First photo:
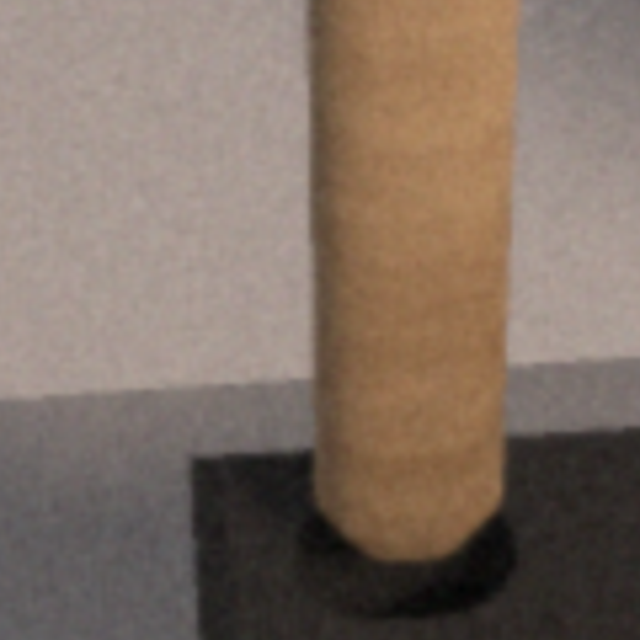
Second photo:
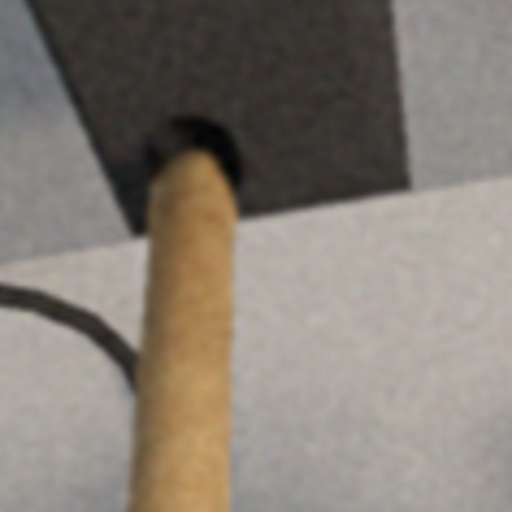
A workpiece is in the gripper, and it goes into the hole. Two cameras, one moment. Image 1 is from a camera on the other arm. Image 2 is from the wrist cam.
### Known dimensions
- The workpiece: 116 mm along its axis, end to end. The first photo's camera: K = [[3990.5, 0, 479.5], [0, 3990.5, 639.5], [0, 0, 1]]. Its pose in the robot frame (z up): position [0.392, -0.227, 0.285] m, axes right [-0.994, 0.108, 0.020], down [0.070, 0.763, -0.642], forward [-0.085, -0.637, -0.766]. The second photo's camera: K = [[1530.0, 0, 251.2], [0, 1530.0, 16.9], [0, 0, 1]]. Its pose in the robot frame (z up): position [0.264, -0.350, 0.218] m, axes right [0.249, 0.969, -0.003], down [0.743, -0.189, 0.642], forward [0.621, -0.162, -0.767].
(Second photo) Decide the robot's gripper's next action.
It's lined up and straight, so slide it straight in.
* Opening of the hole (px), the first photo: (406, 554)
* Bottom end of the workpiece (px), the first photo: (408, 530)
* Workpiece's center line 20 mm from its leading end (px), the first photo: (410, 294)
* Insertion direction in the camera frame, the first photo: [-0.02, 0.64, 0.77]
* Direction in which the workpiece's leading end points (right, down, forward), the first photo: [-0.02, 0.65, 0.76]
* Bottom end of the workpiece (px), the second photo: (195, 175)
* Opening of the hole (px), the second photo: (194, 159)
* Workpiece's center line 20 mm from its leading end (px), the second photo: (188, 324)
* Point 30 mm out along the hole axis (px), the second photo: (184, 390)
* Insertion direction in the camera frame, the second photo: [0.00, -0.64, 0.77]
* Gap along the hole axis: 2.4 mm
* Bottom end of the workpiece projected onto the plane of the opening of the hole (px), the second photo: (196, 158)
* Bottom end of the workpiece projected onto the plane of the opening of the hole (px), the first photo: (407, 557)
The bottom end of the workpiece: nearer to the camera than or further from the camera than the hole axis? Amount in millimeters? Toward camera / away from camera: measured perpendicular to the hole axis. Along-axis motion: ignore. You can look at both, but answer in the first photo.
0.2 mm nearer
